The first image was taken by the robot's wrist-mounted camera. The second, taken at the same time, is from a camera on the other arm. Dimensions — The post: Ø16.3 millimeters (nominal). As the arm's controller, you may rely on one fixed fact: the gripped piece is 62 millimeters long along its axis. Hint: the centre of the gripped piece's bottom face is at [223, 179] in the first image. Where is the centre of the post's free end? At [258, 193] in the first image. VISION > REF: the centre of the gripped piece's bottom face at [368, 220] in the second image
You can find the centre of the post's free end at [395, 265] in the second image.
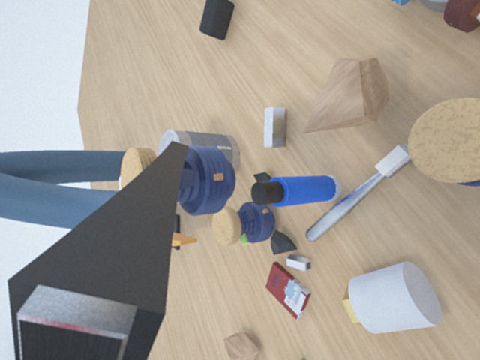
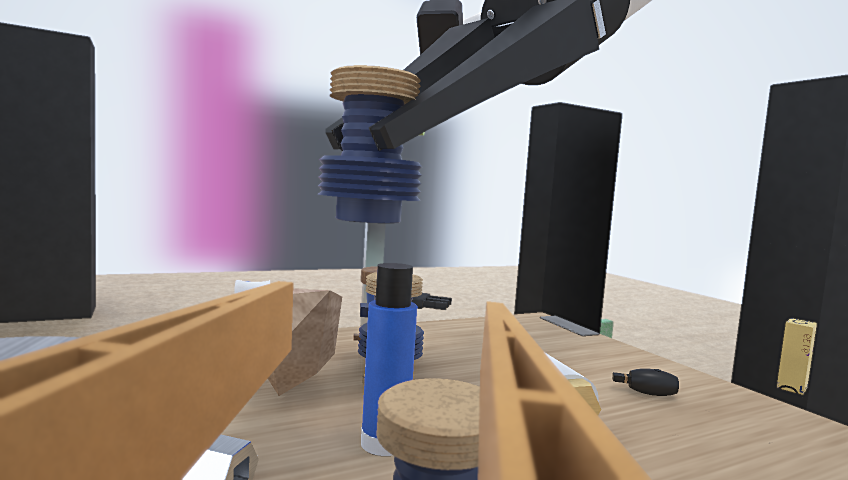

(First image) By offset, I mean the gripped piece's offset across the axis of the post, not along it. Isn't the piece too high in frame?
Yes
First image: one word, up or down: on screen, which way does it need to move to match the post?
down
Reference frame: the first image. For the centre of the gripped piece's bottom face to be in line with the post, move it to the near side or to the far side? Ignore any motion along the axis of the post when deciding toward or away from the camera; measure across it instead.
near side
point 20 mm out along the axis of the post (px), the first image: [235, 195]
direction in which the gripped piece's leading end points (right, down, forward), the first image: [0.79, -0.03, 0.62]
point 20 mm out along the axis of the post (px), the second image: [397, 222]
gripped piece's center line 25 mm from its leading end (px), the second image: [371, 162]
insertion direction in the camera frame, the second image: [-0.06, 0.99, 0.11]
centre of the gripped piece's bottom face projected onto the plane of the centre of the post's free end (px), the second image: [365, 267]
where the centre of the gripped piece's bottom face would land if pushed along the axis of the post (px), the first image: [247, 178]
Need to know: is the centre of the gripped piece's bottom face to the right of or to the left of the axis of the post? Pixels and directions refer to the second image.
left
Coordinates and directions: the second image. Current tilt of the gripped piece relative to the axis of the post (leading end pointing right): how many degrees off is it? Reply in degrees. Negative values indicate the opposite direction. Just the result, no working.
0
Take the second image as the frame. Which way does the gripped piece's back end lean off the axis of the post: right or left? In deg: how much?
0 deg
